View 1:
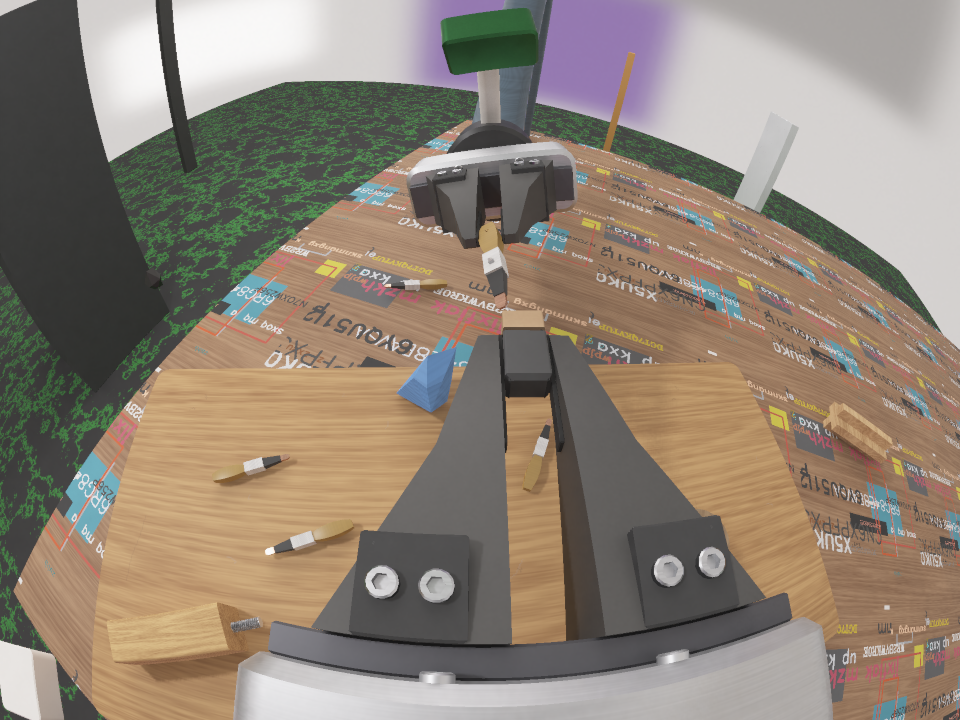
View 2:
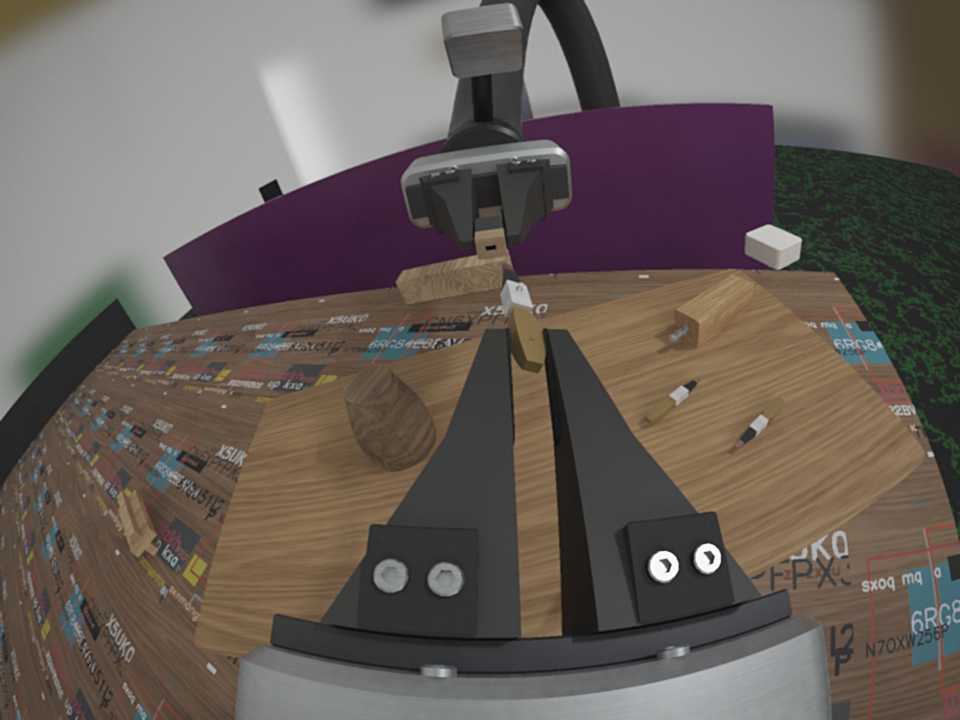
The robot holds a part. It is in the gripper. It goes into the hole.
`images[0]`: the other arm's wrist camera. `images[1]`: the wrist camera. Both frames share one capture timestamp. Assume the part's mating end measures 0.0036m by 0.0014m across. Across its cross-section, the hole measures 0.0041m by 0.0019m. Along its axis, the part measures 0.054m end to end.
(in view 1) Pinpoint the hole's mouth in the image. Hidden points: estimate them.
(521, 321)

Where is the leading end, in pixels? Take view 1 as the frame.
(502, 308)

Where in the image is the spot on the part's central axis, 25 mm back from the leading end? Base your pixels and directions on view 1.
(494, 264)

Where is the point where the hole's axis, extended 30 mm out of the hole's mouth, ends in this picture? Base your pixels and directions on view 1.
(514, 262)

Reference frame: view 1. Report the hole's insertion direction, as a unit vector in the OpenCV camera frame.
[0.00, 0.74, -0.68]

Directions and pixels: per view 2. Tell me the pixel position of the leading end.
(506, 264)

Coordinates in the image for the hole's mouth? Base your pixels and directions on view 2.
(491, 247)

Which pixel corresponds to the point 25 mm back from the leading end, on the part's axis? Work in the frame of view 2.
(516, 302)

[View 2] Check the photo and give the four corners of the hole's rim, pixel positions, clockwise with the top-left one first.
(485, 246), (496, 244), (496, 249), (486, 250)

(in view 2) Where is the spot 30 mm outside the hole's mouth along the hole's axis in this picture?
(493, 287)

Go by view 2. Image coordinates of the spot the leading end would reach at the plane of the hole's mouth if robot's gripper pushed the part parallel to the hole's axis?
(505, 253)

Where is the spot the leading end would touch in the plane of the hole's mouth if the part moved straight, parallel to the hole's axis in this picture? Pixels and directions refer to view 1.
(503, 329)

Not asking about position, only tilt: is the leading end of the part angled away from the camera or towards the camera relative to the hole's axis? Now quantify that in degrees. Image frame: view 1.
1° towards

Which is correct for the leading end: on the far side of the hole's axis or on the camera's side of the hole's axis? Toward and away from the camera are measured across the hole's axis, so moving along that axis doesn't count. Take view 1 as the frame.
Far side

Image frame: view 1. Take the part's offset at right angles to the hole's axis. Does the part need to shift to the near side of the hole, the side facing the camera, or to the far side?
near

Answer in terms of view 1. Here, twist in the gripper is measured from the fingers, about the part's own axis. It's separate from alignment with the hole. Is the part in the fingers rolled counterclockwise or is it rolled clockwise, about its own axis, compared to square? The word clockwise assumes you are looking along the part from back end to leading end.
Clockwise

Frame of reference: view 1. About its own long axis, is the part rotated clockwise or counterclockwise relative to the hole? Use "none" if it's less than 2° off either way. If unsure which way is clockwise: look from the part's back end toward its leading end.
Clockwise

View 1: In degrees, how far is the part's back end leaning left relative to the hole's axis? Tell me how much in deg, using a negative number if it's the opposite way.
4

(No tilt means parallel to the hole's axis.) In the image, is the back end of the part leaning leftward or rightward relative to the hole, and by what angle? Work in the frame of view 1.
Leftward, 4°

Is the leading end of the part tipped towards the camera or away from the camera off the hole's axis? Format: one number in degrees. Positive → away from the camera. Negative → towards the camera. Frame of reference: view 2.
-1

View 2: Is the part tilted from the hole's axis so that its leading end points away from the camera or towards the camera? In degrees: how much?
1° towards
